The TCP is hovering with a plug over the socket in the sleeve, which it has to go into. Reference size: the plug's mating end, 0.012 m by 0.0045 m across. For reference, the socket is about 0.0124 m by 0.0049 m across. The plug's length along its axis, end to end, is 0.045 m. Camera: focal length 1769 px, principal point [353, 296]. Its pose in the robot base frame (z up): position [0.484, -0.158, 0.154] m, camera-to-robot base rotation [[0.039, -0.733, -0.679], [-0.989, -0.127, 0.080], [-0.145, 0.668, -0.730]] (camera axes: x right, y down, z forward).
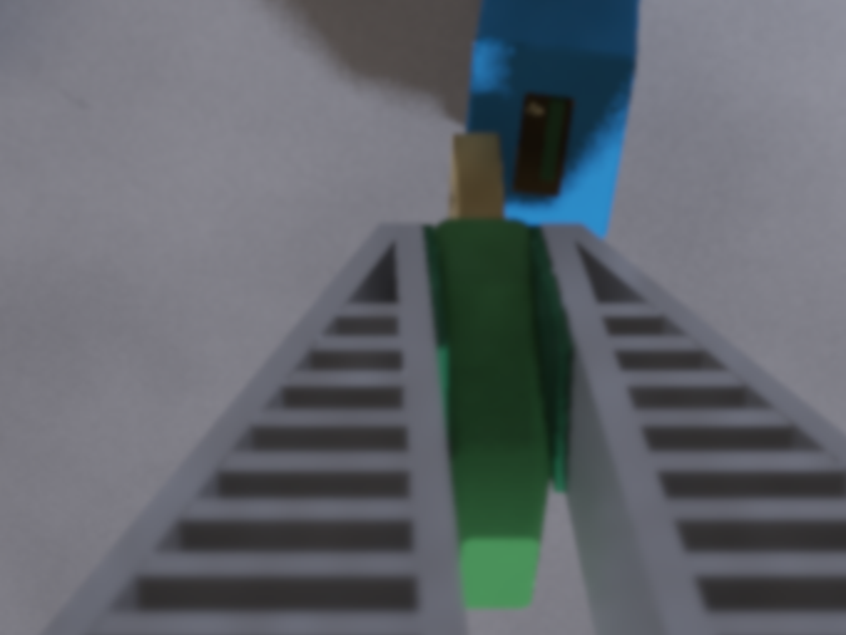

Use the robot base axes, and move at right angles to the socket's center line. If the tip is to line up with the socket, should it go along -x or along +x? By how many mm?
+x, 2 mm

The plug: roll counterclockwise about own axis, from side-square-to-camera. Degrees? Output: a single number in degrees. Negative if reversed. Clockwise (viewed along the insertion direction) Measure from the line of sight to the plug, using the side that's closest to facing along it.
-5

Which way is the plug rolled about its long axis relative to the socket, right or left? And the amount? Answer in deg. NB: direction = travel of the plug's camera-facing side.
Left, 2 degrees

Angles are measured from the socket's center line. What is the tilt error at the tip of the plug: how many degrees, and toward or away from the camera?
6° toward the camera

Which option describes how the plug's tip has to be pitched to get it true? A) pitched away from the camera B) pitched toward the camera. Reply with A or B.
A

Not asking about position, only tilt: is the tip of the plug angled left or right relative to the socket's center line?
Left

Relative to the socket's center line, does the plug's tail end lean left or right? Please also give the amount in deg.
Right, 9 degrees
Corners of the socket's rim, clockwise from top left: [524, 91], [575, 97], [560, 198], [511, 192]

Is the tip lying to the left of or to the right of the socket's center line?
Left

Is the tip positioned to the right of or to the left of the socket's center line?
Left
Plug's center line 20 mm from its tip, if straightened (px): [451, 316]

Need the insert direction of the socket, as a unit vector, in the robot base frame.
[0.00, 0.00, -1.00]

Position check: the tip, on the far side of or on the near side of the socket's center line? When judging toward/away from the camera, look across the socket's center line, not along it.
Far side

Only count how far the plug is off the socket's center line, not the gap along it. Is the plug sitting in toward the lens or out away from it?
out

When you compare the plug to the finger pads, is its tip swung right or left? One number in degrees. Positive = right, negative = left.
0
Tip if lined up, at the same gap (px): [540, 168]

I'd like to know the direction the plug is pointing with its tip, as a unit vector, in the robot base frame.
[0.11, 0.15, -0.98]
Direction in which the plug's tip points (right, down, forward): [0.00, -0.76, 0.66]
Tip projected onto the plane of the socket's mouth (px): [476, 154]
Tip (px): [472, 176]
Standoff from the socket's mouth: 4 mm
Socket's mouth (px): [542, 146]
